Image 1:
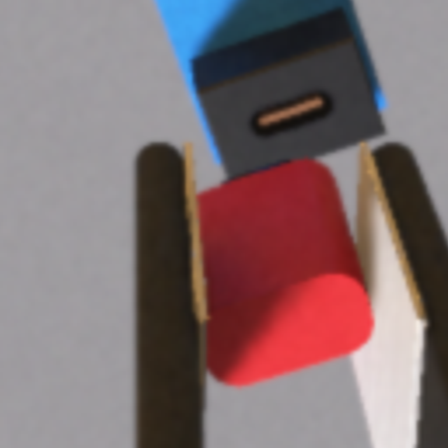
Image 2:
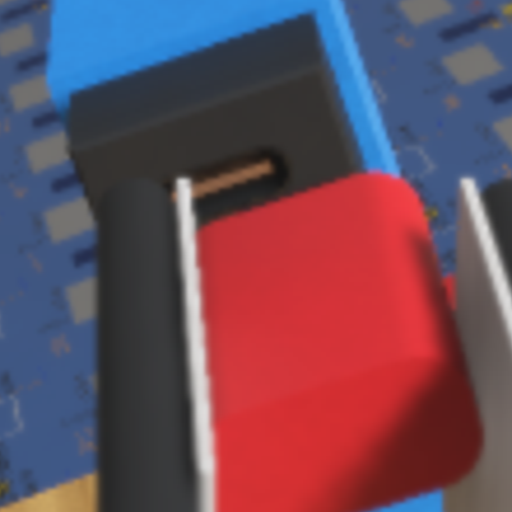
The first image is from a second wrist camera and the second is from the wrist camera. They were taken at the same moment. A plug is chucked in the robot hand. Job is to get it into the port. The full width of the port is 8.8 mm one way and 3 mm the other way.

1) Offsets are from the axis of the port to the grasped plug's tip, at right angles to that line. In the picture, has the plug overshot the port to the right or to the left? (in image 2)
It has overshot to the right.

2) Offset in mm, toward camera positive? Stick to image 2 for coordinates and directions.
2.4 mm

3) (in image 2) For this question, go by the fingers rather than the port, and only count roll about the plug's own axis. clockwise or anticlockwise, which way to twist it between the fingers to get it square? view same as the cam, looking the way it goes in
clockwise

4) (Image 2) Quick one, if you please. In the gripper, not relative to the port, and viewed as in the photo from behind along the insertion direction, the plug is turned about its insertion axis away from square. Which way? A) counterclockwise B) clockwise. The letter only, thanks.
A

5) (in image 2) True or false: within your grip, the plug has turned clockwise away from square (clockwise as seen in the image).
False
